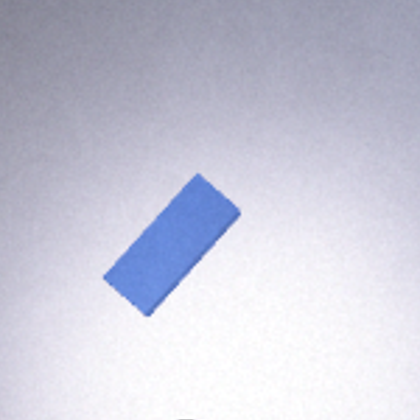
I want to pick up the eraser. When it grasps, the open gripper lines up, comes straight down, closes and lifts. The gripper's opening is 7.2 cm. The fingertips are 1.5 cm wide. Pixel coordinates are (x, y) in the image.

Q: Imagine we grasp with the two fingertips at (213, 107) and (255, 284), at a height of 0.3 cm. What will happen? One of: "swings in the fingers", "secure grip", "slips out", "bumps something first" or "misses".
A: slips out
